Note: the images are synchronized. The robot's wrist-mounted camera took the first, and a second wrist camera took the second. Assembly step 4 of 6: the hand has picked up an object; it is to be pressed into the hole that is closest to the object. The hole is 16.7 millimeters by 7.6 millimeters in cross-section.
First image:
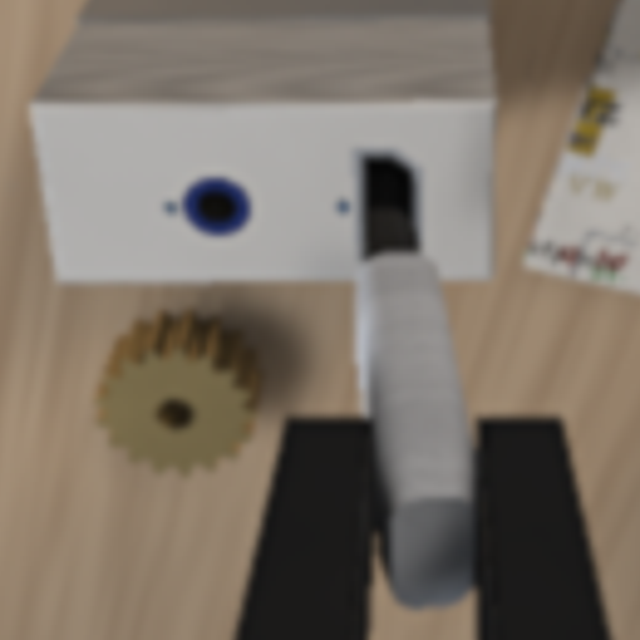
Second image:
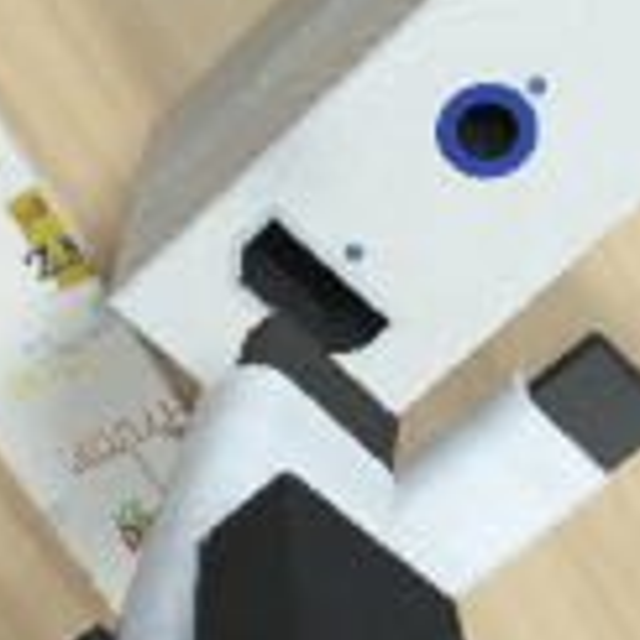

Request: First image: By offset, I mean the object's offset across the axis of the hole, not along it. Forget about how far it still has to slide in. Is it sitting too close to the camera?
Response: Yes
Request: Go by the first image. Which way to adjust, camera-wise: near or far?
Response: Far.
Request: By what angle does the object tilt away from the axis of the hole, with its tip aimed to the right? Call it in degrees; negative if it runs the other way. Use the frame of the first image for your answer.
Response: -7
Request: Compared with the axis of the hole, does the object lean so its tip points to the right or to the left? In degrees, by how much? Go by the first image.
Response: 7° left
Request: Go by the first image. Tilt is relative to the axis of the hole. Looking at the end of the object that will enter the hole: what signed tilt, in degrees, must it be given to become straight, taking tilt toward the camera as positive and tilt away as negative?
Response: -2°
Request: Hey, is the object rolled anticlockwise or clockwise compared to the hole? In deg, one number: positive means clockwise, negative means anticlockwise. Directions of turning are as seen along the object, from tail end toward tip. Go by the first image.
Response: 1
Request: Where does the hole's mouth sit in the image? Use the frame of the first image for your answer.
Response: (388, 205)
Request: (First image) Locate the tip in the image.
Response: (389, 258)
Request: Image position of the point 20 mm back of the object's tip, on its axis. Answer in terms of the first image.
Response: (403, 358)
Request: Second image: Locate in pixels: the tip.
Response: (313, 384)
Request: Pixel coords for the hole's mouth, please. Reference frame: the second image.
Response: (307, 294)
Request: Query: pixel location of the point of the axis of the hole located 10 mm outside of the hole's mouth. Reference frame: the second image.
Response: (304, 339)
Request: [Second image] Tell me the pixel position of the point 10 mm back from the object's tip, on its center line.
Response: (298, 441)
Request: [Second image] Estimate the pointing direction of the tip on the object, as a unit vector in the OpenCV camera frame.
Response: [0.16, -0.35, 0.92]
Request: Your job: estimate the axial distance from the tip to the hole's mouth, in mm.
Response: 16.0
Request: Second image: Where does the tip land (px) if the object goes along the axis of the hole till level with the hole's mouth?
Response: (316, 309)
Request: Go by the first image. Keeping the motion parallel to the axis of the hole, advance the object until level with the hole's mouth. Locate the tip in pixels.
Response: (392, 195)
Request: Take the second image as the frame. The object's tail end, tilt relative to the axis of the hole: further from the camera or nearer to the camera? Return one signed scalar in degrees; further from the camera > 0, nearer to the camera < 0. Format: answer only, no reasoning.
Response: 3
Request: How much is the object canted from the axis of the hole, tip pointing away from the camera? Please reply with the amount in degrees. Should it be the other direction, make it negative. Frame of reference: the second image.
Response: -3
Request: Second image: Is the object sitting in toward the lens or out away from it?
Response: out
